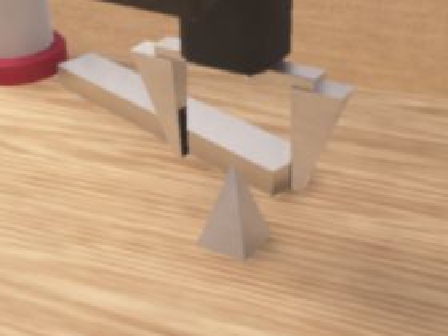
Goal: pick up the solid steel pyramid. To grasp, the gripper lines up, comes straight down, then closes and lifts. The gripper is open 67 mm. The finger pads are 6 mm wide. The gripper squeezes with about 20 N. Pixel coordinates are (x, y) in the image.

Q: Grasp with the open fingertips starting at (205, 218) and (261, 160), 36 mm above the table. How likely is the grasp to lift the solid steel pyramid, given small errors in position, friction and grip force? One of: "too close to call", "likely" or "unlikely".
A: likely
